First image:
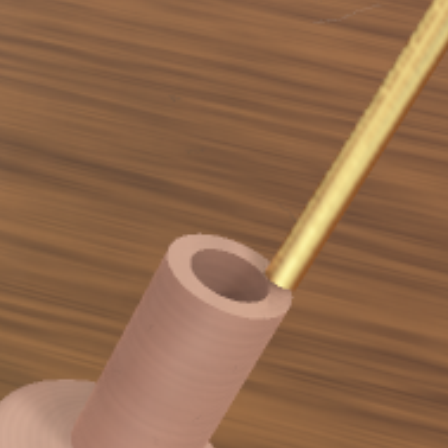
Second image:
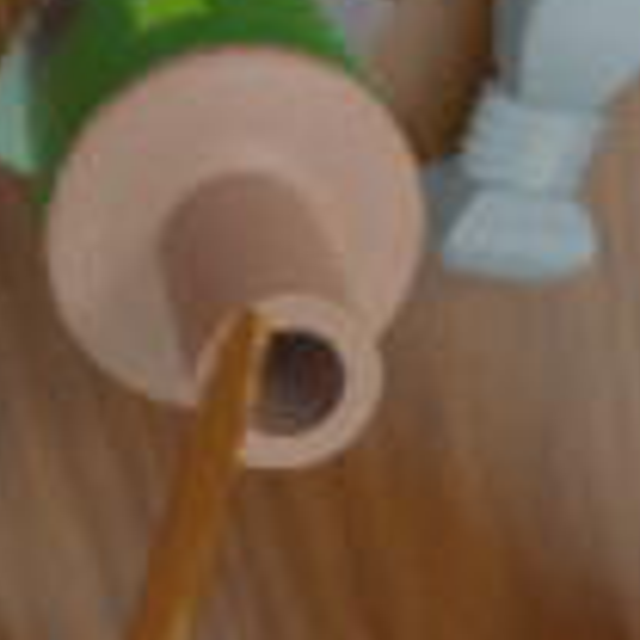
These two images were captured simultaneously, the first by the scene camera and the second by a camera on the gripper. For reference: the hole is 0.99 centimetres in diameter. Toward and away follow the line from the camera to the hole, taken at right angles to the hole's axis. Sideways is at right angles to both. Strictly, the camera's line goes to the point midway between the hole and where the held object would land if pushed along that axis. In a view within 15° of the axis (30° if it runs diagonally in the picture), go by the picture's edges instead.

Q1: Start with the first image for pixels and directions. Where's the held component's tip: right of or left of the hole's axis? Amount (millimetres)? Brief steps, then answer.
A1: Tip at [280, 280], hole at [229, 275]
Gap along the axis ≈ 0.6 mm
Pushed straight in, it lands at [277, 284]
Its miss has a component of 46.3 px right
Scale that way ≈ 8.62 px/mm
Offset = 46.3 / 8.62 = 5.4 mm
Final answer: right, 5.4 mm
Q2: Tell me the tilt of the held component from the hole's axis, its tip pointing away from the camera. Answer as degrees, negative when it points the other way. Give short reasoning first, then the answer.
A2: If it were straight, the held component would be seen about 59° from end-on
It's seen about 73° from end-on
Its tail end leans 73 - 59 = 14° away from the camera, so its tip points toward the camera
Final answer: -14
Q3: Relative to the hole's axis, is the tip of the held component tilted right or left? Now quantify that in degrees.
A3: left, 1°
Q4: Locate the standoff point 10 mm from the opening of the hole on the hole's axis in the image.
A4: [266, 210]
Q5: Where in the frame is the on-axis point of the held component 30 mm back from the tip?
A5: [418, 60]
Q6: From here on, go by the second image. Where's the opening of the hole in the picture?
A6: [286, 383]
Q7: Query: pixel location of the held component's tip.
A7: [245, 331]
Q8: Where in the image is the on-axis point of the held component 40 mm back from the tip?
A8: [181, 557]
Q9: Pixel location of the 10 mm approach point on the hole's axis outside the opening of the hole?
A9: [305, 434]
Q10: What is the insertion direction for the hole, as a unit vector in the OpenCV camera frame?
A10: [0.01, -0.51, 0.86]
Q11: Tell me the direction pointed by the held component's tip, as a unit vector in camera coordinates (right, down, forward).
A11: [0.24, -0.50, 0.83]
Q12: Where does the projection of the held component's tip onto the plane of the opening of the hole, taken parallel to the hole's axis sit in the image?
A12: [244, 328]
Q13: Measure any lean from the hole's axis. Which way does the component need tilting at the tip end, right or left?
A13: Left
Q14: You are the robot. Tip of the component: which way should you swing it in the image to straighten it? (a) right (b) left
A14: b
